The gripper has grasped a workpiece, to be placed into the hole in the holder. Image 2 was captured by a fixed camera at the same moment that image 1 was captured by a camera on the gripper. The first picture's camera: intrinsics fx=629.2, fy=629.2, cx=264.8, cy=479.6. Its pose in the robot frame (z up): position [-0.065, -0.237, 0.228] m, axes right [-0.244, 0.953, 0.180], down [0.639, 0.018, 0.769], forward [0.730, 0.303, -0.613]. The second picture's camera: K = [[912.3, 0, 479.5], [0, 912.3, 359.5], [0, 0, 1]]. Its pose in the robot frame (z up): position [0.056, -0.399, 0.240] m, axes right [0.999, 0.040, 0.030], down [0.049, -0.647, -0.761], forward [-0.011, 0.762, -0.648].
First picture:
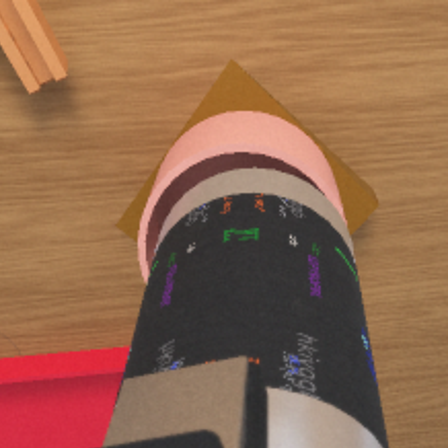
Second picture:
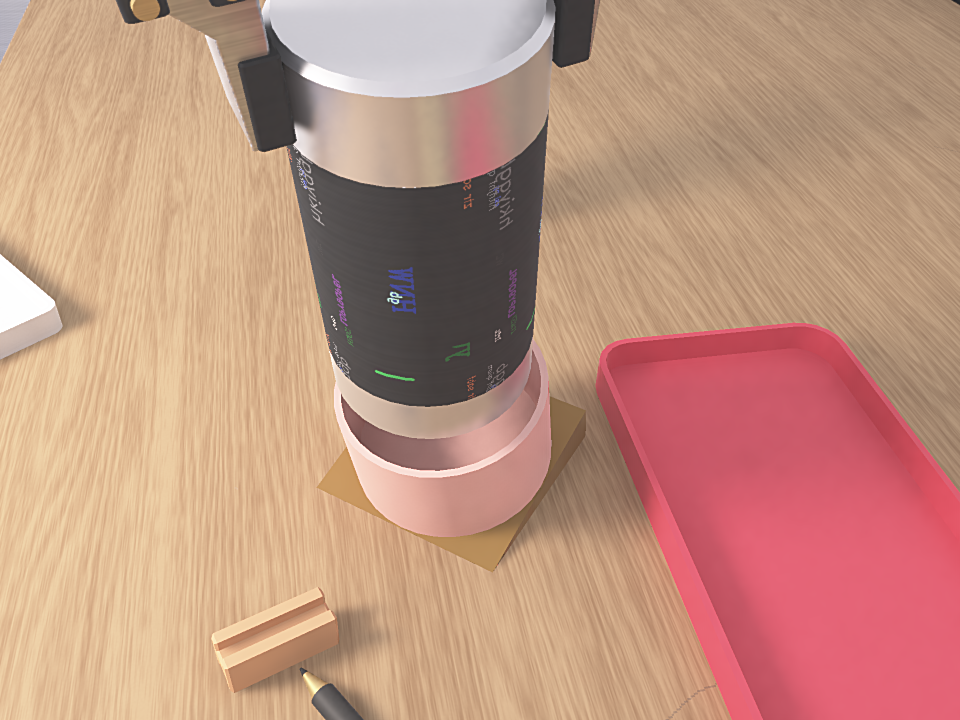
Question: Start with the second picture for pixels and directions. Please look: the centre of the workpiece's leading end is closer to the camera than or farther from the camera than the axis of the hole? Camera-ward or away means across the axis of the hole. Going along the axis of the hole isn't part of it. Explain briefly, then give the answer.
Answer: The second picture: leading end at (432, 359), hole at (440, 384)
The first picture: leading end at (255, 267), hole at (244, 258)
Let g be the gap along the axis, d the offset away from the second picture's camera, and s the offset to the right in the second picture
s ≈ -0.8 mm
In the second picture it looks 7.9 mm out along the axis: 0.6 g + 0.8 d = 7.9
In the first picture it looks 3.6 mm across the axis (right is positive): 1.0 d + 0.05 s = 3.6
Solving: g = 8.3 mm, d = 3.6 mm
So: Farther
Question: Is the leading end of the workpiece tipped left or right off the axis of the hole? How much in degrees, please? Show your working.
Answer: Leading end at (432, 359)
50 mm back along its center line: (425, 246)
If it were straight, that would be at (409, 247)
The difference has a component of 15.2 px right
At about 3.68 px/mm, that's 15.2 / 3.68 = 4.1 mm
Its back end leans asin(4.1 / 50) = 5° that way, so its leading end points left
So: 5 degrees left
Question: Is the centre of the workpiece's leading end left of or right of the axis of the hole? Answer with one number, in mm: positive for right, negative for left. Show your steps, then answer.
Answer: Leading end at (432, 359), hole at (440, 384)
Gap along the axis ≈ 8.3 mm
Pushed straight in, it lands at (436, 375)
Its miss has a component of 2.7 px left
Scale that way ≈ 3.12 px/mm
Offset = 2.7 / 3.12 = 0.9 mm
So: -0.9
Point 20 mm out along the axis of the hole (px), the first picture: (243, 286)
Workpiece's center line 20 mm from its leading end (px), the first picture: (254, 301)
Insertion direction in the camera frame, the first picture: [-0.01, -0.68, 0.74]
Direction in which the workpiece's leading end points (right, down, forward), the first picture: [0.01, -0.74, 0.68]
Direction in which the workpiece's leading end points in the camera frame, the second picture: [0.00, 0.62, 0.79]
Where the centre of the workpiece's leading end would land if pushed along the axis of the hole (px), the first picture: (255, 256)
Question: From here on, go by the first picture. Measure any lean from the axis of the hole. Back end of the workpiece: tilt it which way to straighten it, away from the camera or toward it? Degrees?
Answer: Toward the camera, 5°
